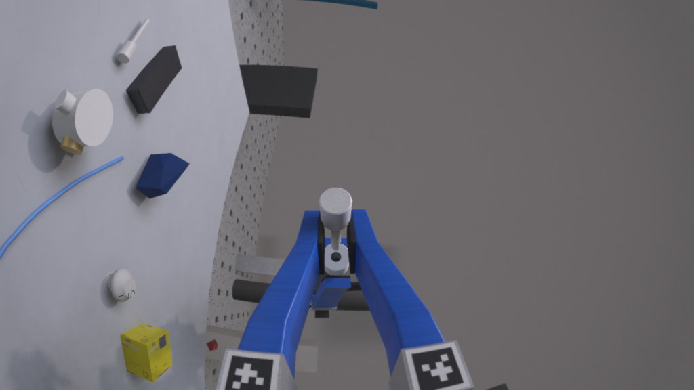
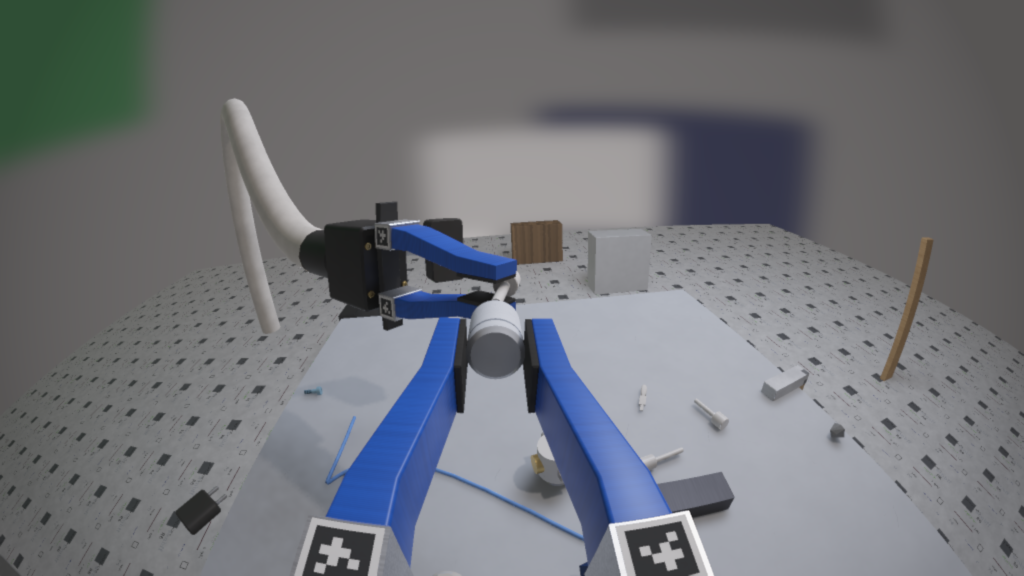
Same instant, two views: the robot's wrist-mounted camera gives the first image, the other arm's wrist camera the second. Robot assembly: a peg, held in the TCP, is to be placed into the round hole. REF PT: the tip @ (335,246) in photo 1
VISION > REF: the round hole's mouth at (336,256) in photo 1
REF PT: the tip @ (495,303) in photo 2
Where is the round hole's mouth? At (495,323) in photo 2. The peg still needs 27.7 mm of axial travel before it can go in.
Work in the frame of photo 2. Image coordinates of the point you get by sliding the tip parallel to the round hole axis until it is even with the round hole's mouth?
(496,323)
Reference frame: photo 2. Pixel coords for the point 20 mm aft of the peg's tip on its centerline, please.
(501,292)
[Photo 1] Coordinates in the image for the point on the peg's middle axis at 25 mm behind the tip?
(335,227)
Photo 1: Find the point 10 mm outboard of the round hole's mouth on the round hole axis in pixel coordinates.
(335,253)
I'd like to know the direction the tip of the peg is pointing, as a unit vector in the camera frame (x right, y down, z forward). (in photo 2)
[-0.11, 0.27, -0.96]
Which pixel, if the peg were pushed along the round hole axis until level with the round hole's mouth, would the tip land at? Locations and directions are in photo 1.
(335,255)
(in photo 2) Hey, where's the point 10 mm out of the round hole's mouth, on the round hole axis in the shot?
(494,315)
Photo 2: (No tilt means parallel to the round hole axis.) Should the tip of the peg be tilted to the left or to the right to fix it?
The tip should be tilted to the right.
